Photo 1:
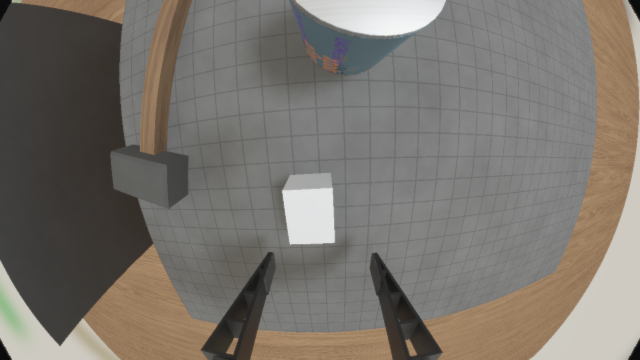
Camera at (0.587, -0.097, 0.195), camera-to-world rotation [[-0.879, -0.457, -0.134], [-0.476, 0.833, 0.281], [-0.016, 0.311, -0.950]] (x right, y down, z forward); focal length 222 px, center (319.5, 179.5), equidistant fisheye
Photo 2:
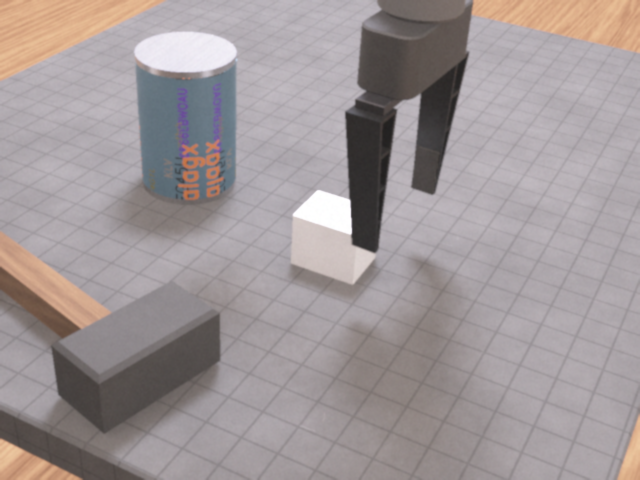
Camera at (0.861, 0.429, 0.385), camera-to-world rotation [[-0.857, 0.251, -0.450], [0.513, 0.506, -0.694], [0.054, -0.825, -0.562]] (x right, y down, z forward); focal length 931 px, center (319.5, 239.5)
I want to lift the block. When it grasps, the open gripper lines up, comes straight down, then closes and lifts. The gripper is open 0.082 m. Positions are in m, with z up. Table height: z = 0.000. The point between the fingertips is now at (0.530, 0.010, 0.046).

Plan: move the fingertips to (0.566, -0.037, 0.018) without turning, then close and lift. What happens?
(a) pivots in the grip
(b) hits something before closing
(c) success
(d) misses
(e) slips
c
